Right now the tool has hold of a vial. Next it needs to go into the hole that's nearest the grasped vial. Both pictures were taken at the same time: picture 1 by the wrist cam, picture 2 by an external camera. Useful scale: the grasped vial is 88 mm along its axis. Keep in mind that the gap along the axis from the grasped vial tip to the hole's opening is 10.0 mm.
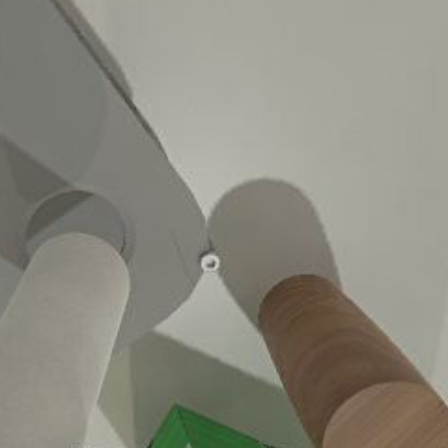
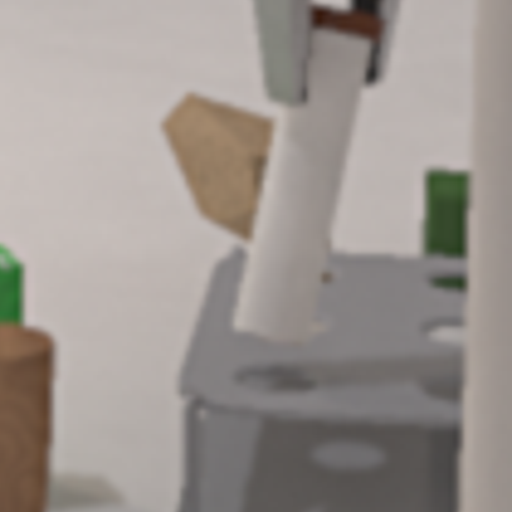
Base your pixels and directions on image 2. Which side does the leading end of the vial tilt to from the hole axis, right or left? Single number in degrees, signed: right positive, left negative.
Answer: -10
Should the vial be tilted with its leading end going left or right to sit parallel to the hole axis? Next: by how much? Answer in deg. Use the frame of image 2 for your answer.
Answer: Right, 10 degrees
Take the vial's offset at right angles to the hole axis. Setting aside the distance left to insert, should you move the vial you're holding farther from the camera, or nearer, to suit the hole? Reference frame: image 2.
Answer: Nearer
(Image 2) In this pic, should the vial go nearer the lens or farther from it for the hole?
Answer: Nearer
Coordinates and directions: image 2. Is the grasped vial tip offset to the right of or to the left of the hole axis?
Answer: Left
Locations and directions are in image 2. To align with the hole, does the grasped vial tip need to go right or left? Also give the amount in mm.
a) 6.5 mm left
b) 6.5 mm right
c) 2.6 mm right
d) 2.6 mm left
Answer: c
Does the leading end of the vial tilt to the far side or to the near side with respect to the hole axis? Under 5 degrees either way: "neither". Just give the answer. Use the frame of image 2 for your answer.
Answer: Near side
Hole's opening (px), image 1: [76, 240]
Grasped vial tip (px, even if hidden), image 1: [79, 278]
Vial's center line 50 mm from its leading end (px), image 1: [24, 414]
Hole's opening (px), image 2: [278, 377]
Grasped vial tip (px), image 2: [270, 338]
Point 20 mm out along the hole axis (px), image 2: [281, 305]
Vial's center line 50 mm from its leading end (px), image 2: [309, 151]
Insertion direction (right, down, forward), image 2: [-0.04, 0.95, 0.31]
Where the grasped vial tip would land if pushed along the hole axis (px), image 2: [269, 373]
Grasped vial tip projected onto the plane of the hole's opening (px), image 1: [73, 257]
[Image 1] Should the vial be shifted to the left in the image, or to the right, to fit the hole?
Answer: It should be shifted to the right.
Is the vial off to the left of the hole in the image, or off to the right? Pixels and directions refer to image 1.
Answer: It's off to the left.
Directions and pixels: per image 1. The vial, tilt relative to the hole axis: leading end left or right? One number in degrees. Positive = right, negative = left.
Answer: 16
